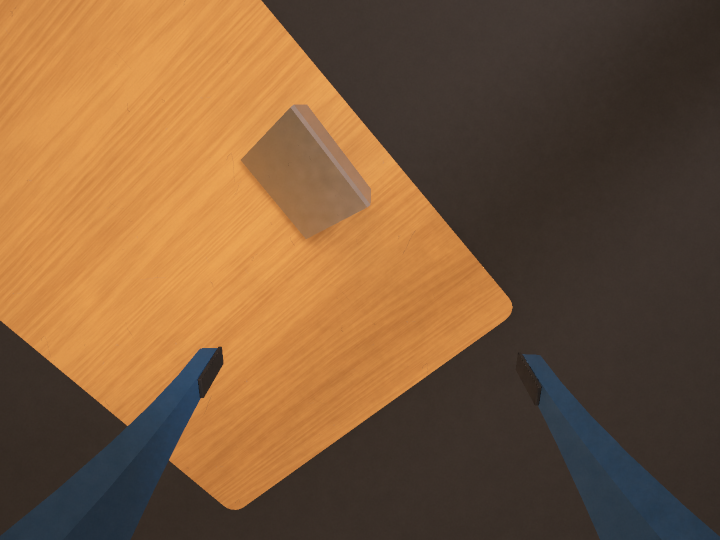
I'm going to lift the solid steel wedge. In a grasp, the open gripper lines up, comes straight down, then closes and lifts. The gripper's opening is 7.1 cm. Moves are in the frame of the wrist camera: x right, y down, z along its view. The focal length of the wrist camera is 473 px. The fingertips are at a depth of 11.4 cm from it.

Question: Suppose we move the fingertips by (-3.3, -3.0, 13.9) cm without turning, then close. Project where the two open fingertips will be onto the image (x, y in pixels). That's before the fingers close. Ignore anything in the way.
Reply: (236, 253) and (368, 255)

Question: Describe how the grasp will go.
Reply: The fingers miss it, and close on air.

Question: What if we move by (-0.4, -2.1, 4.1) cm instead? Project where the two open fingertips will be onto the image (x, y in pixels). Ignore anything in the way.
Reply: (247, 269) and (463, 273)

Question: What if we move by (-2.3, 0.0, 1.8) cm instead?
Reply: (159, 343) and (412, 348)

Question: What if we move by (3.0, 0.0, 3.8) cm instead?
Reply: (350, 333) and (571, 338)

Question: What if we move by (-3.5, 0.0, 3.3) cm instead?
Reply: (140, 336) and (366, 340)

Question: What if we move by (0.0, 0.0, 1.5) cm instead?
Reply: (238, 345) and (498, 350)

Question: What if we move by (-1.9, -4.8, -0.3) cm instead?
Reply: (139, 156) and (439, 160)

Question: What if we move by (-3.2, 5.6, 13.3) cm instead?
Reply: (234, 416) and (370, 419)

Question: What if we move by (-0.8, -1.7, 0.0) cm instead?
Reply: (191, 286) and (484, 292)
